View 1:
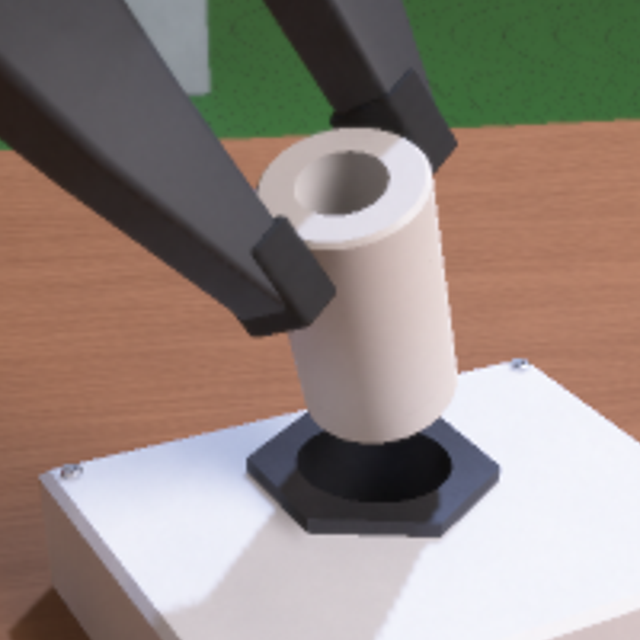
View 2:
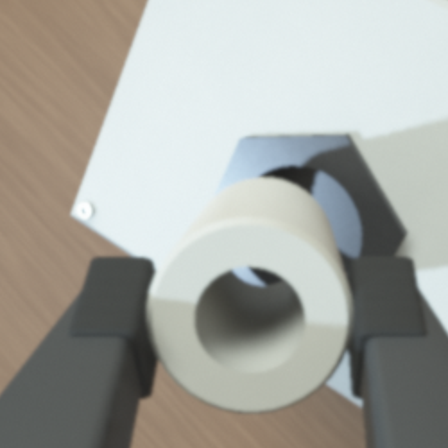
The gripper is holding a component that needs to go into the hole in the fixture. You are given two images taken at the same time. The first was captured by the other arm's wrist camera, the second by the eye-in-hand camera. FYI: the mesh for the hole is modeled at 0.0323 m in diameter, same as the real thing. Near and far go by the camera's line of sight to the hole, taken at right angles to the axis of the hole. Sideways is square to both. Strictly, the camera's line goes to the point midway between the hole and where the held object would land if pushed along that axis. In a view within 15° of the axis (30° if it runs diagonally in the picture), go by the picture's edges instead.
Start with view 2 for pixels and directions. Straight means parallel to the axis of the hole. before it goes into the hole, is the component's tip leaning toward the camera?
no

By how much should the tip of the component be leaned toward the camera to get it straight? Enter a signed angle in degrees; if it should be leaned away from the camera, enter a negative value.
18.6°

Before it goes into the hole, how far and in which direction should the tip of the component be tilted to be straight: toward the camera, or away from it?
18.6° toward the camera

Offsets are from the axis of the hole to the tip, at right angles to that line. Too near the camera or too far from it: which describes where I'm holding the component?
Too far from it.

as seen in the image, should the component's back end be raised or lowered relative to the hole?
it should be raised.

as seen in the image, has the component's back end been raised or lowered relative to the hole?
it's been lowered.

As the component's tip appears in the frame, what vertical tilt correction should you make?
Tip tilted down
